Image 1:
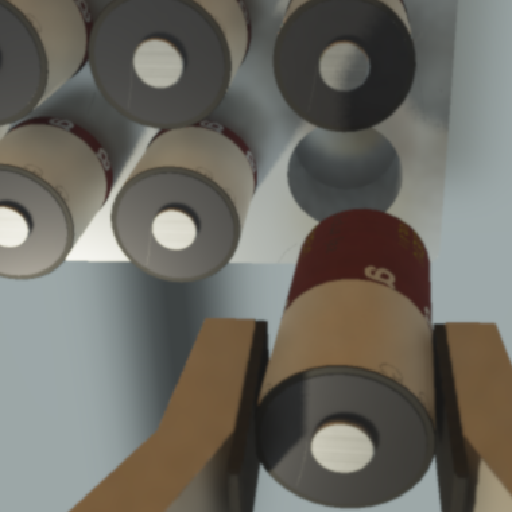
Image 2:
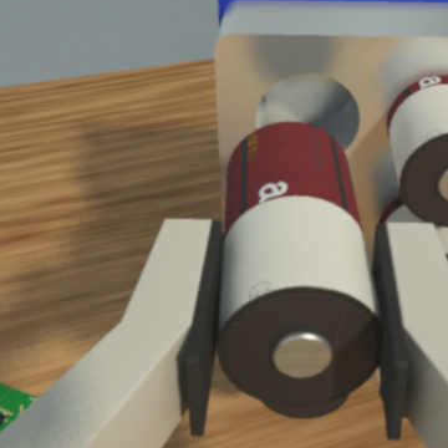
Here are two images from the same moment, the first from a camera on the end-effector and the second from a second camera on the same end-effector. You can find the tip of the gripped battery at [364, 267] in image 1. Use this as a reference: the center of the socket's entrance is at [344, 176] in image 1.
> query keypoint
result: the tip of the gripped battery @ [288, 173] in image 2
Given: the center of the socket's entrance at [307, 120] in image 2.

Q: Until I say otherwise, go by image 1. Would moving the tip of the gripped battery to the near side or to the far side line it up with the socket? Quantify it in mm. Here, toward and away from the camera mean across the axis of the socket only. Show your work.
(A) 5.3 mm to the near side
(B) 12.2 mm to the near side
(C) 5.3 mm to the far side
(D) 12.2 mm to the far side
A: Image 1: tip at [364, 267], socket at [344, 176]
Image 2: tip at [288, 173], socket at [307, 120]
Let g be the gap along the axis, d the offset away from image 1's camera, and s the offset to the right in image 1
s ≈ 4.3 mm
In image 1 it looks 17.7 mm out along the axis: 0.39 g + 0.92 d - 0.03 s = 17.7
In image 2 it looks 11.3 mm out along the axis: 0.48 g - 0.88 d - 0.01 s = 11.3
Solving: g = 33.3 mm, d = 5.3 mm
Final answer: A
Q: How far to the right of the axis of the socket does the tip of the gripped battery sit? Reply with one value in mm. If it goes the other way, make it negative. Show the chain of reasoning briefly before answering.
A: Tip at [364, 267], socket at [344, 176]
Gap along the axis ≈ 33.2 mm
Pushed straight in, it lands at [363, 197]
Its miss has a component of 18.6 px right
Scale that way ≈ 4.31 px/mm
Offset = 18.6 / 4.31 = 4.3 mm
Final answer: 4.3
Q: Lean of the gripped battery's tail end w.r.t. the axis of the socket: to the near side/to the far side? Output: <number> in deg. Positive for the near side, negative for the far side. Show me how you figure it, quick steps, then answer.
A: Tip at [364, 267]
50 mm back along its center line: [342, 442]
If it were straight, that would be at [366, 444]
The difference has a component of 0.9 px to the near side
At about 5.5 px/mm, that's 0.9 / 5.5 = 0.2 mm
Its tail end leans asin(0.2 / 50) = 0° that way
Final answer: 0
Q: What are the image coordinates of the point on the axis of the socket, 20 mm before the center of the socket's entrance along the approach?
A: [343, 213]
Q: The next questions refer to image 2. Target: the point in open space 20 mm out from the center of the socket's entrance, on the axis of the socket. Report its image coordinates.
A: [307, 161]
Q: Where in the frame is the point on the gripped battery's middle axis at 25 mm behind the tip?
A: [293, 248]
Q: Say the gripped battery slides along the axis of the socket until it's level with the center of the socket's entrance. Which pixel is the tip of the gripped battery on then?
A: [291, 101]
